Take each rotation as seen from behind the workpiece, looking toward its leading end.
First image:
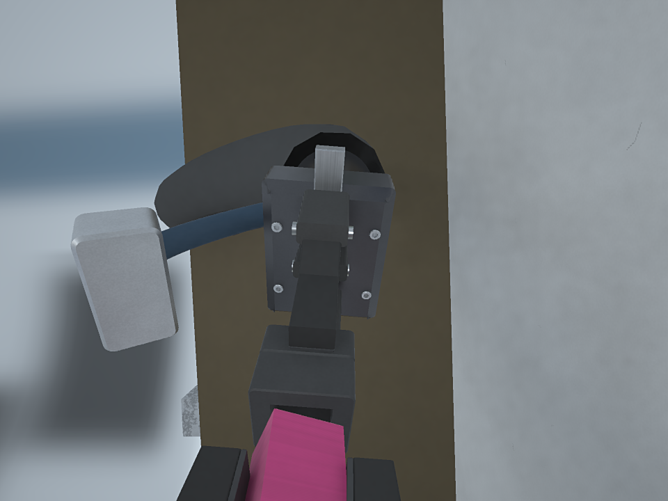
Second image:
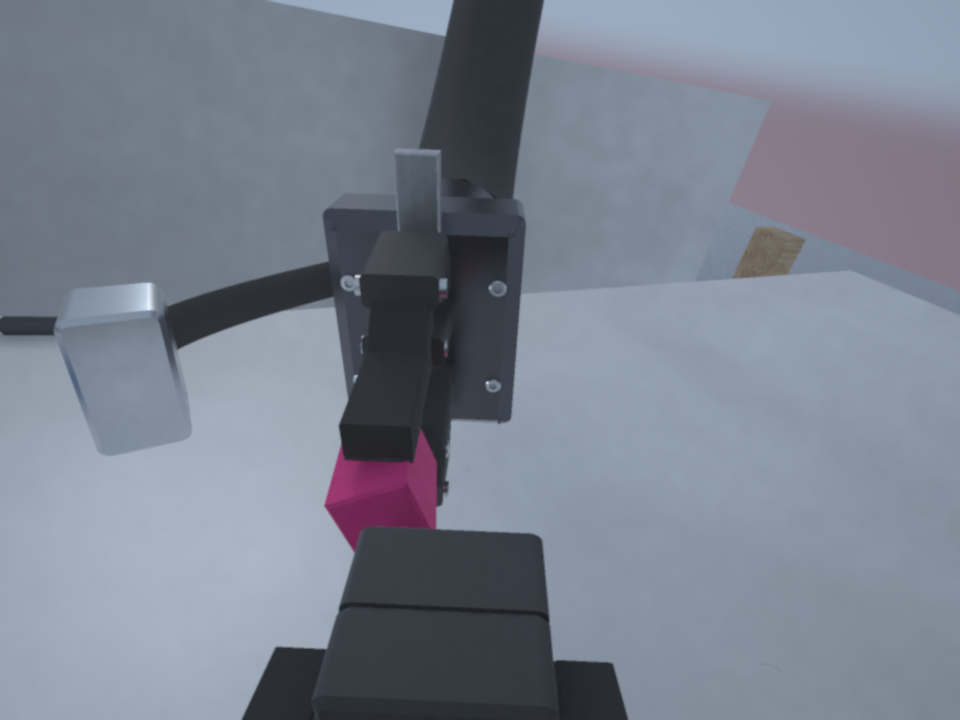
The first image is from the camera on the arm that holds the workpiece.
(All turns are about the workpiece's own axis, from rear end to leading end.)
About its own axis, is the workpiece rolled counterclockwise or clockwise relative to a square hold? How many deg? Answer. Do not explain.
clockwise, 19°
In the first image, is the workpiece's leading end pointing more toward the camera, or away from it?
away
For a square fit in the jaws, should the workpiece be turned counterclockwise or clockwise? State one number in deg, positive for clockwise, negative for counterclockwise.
-19
